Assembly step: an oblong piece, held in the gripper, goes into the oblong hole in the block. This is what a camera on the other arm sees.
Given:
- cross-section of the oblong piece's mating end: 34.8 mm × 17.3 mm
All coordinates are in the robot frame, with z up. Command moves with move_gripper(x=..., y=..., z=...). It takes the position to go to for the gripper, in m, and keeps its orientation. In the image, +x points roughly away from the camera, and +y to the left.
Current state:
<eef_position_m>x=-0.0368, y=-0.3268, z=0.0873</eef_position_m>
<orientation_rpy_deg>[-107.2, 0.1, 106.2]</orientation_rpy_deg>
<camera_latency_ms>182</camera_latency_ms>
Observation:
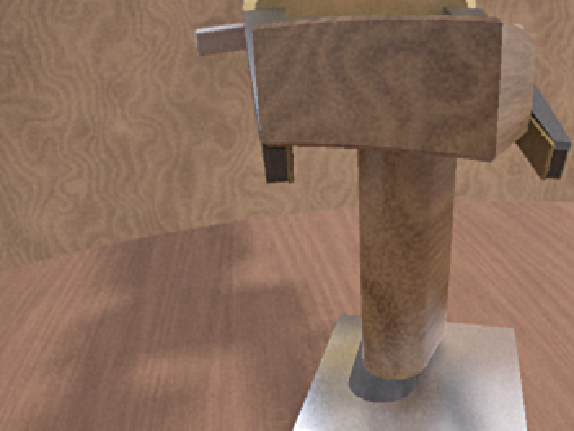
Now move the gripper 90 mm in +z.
move_gripper(x=-0.0368, y=-0.3268, z=0.1773)
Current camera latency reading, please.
182 ms
